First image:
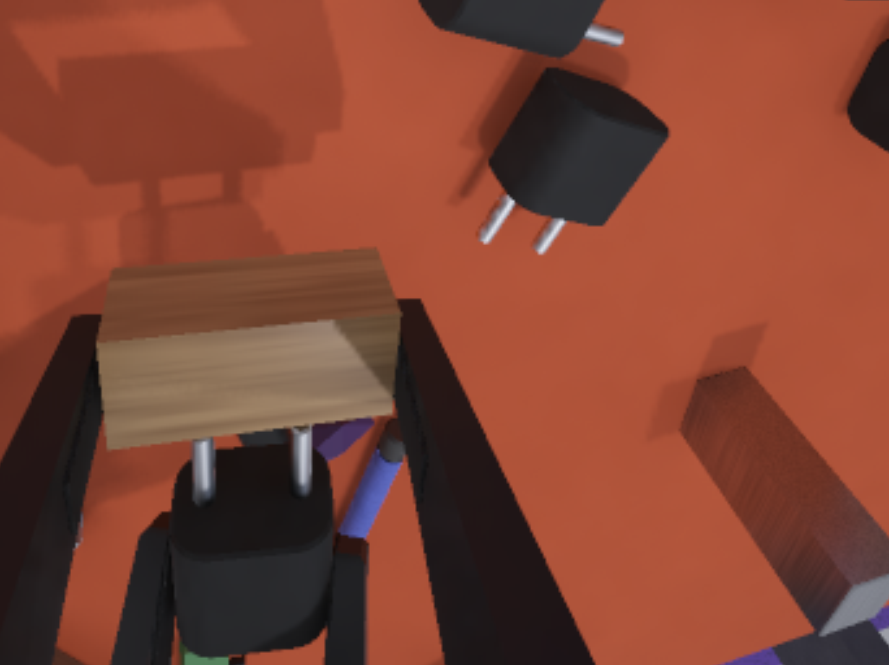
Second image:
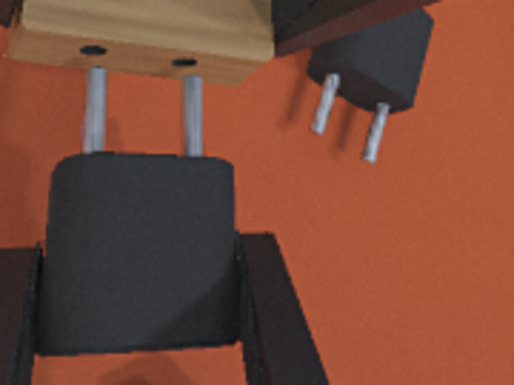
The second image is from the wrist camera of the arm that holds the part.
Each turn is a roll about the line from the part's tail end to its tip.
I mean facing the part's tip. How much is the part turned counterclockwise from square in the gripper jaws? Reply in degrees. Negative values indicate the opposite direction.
14
